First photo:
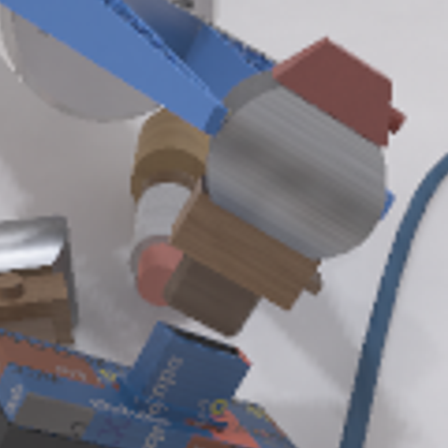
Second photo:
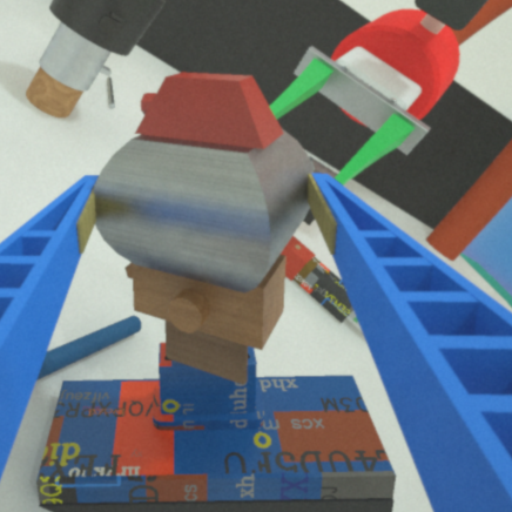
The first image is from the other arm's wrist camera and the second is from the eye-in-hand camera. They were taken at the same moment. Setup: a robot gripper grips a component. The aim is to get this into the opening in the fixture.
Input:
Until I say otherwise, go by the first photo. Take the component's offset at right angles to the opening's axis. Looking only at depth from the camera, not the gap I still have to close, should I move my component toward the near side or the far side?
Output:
Toward the near side.
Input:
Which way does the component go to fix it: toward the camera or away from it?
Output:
Toward the camera, 5.3 mm.
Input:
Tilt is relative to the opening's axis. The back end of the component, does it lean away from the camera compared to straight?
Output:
No
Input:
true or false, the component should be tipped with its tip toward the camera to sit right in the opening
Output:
true
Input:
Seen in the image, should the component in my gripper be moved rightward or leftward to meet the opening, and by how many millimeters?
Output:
Rightward, 4.0 mm
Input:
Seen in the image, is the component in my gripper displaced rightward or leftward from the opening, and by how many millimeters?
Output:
Leftward, 4.0 mm
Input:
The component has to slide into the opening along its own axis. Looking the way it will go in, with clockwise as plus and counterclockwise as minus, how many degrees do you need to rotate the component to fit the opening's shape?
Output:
-28°
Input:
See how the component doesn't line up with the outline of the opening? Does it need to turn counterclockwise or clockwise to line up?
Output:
counterclockwise
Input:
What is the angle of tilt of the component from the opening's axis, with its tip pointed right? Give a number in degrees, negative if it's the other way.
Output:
-2
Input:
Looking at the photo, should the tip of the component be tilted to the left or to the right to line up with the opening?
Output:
To the right.
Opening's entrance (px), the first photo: [206, 342]
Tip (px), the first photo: [198, 318]
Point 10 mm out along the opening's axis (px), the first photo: [228, 303]
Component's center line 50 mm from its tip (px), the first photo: [318, 125]
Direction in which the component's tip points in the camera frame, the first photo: [-0.53, 0.78, 0.34]
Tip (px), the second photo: [208, 365]
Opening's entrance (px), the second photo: [206, 351]
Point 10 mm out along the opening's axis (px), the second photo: [206, 316]
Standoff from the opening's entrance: 2.3 mm
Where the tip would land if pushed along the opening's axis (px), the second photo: [208, 373]
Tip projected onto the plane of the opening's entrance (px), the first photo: [193, 327]
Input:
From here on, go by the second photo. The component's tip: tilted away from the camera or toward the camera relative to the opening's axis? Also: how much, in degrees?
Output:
Toward, 5°
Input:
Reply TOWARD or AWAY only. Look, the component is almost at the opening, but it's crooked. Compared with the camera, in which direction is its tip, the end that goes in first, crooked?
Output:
TOWARD
